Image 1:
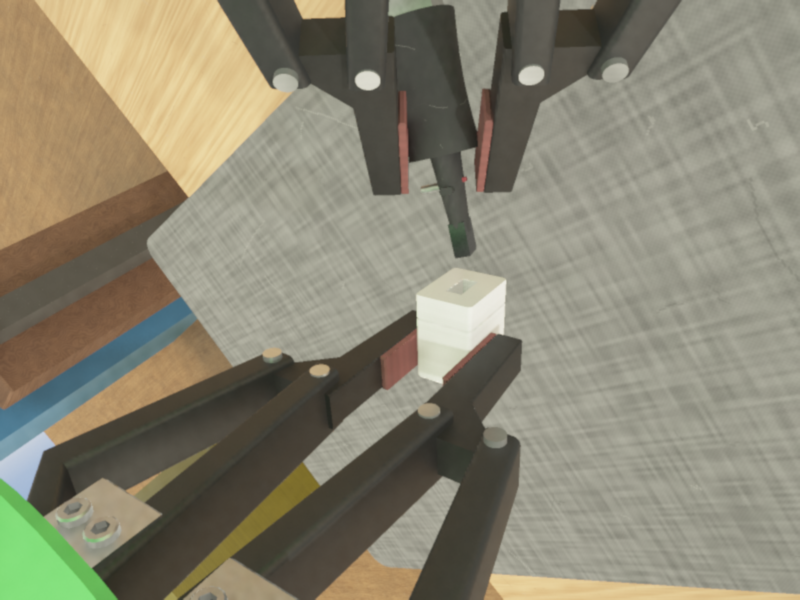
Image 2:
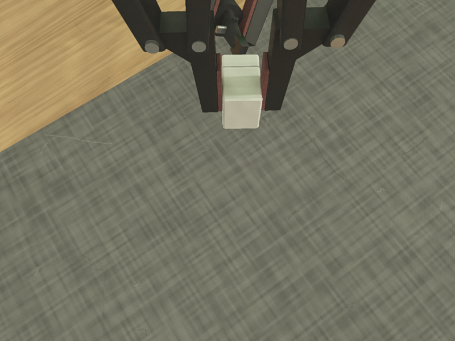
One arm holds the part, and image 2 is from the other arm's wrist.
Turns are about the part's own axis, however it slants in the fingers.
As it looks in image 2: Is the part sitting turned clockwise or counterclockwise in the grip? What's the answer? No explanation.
counterclockwise

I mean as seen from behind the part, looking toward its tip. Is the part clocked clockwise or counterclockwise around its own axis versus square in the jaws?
clockwise

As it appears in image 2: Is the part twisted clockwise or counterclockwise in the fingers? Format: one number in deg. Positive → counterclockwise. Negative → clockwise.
16

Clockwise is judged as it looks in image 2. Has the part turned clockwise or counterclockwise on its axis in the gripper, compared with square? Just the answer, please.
counterclockwise
